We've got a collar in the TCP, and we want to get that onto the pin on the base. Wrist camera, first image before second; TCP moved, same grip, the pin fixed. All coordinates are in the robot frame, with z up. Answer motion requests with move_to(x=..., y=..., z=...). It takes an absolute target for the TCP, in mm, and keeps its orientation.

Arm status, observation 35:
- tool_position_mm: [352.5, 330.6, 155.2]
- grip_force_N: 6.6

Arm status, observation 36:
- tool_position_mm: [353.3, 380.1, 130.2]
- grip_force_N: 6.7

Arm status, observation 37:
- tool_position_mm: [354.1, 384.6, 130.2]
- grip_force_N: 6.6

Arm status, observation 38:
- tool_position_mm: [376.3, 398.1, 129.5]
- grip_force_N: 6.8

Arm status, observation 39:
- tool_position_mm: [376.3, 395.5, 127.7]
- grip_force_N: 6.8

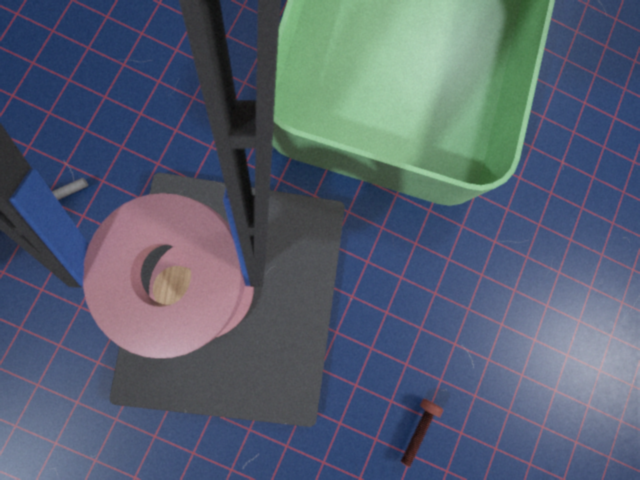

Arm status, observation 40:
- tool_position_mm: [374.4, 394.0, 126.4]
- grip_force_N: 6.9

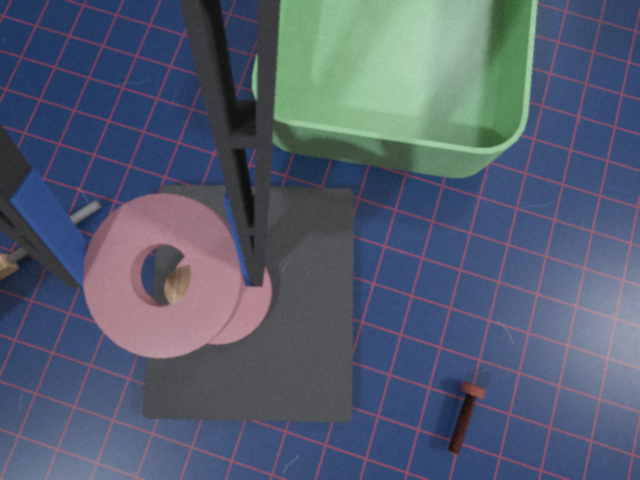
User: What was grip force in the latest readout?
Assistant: 6.9 N

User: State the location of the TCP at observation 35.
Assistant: [352.5, 330.6, 155.2]

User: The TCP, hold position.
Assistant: move_to(x=374.4, y=394.0, z=126.4)
